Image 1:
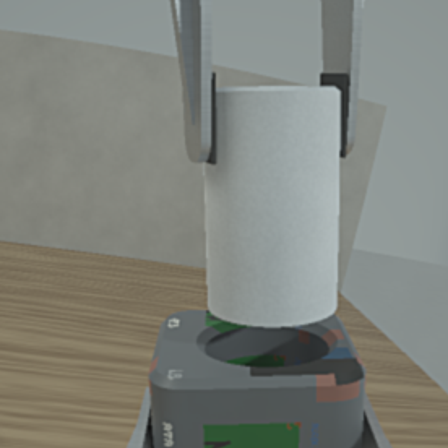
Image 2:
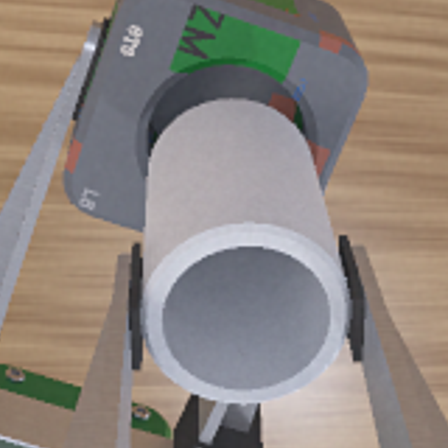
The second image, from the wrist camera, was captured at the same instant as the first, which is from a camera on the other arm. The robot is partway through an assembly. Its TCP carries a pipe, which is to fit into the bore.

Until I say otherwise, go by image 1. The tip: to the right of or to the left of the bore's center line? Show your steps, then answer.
Tip at [272, 304], bore at [266, 339]
Gap along the axis ≈ 9.3 mm
Pushed straight in, it lands at [272, 342]
Its miss has a component of 5.2 px right
Scale that way ≈ 4.2 px/mm
Offset = 5.2 / 4.2 = 1.2 mm
Final answer: Right
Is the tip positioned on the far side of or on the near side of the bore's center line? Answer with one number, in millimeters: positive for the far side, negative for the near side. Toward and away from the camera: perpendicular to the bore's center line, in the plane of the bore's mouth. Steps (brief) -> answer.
Image 1: tip at [272, 304], bore at [266, 339]
Image 2: tip at [230, 177], bore at [227, 145]
Let g be the gap along the axis, d the offset away from image 1's camera, and s the offset to the right in image 1
s ≈ 1.2 mm
In image 1 it looks 8.0 mm out along the axis: 0.93 g + 0.36 d = 8.0
In image 2 it looks 5.7 mm out along the axis: 0.38 g - 0.8 d + 0.46 s = 5.7
Solving: g = 9.4 mm, d = -2.0 mm
Final answer: -2.0
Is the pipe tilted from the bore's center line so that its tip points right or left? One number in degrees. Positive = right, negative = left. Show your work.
Tip at [272, 304]
30 mm back along its center line: [271, 175]
If it were straight, that would be at [271, 175]
The difference has a component of 0.1 px right
At about 4.54 px/mm, that's 0.1 / 4.54 = 0.0 mm
Its tail end leans asin(0.0 / 30) = 0° that way
Final answer: 0
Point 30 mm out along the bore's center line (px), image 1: [266, 215]
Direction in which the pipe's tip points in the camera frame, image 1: [0.02, 0.94, 0.33]
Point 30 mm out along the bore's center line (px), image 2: [234, 215]
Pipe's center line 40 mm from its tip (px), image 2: [242, 287]
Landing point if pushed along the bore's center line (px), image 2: [228, 156]
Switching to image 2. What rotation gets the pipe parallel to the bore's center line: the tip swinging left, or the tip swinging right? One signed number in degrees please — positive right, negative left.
0
